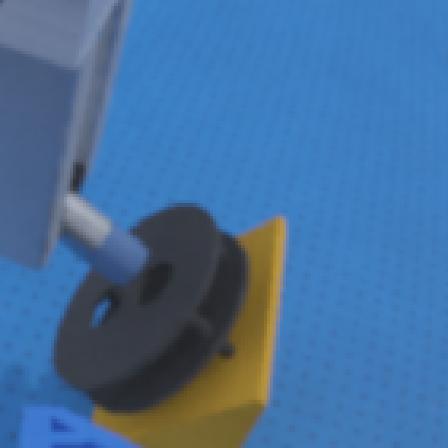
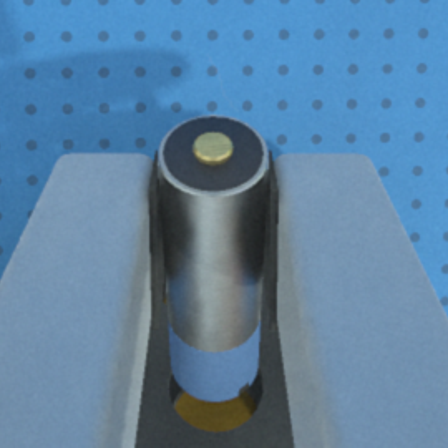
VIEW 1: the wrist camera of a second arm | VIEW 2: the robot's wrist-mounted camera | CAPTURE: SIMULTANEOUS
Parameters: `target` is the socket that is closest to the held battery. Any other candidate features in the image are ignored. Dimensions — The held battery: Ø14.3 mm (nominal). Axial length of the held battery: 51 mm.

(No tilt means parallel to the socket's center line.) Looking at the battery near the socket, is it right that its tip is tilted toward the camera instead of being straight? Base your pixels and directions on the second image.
Yes
